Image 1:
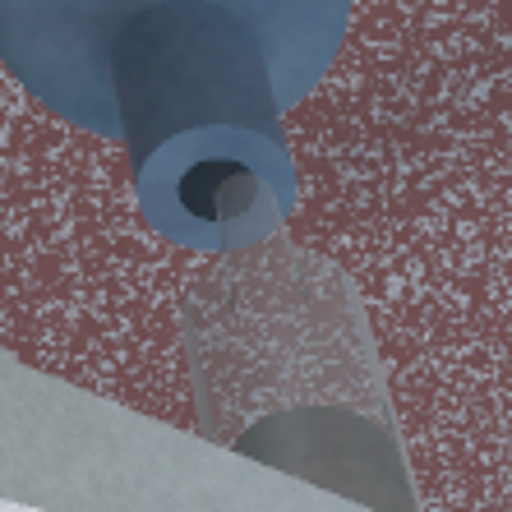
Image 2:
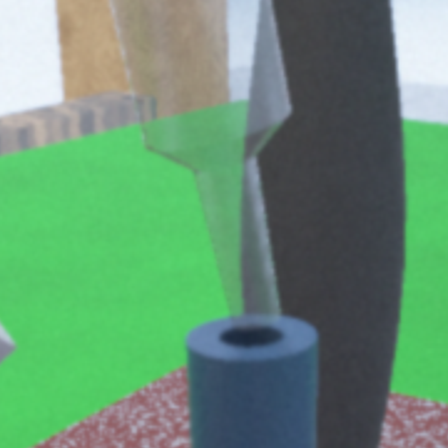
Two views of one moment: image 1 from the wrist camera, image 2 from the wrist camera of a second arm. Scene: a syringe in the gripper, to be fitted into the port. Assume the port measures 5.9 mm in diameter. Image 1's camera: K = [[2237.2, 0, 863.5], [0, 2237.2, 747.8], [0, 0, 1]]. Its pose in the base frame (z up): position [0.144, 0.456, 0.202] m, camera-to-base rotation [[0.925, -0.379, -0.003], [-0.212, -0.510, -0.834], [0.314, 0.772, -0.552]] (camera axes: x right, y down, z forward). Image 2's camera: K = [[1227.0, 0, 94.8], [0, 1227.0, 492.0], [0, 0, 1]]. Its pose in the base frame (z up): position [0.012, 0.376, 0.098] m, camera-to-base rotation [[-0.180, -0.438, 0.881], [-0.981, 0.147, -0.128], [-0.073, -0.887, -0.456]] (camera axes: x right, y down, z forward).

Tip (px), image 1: [244, 199]
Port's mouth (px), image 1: [218, 189]
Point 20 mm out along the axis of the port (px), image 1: [261, 367]
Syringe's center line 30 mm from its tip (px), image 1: [296, 415]
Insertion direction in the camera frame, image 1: [-0.31, -0.77, 0.55]
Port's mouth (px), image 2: [250, 336]
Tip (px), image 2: [256, 320]
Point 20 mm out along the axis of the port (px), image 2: [247, 111]
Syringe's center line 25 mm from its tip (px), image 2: [198, 42]
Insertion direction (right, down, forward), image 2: [0.07, 0.89, 0.46]
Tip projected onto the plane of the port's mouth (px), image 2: [256, 329]
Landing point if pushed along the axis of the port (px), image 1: [242, 191]
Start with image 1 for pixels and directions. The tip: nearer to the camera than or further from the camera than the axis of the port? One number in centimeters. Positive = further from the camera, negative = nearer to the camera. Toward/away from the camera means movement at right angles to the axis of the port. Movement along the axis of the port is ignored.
0.1
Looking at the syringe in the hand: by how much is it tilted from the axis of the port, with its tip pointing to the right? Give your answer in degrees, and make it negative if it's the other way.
0.4
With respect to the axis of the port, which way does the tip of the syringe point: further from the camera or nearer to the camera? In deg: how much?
Further, 10.3°
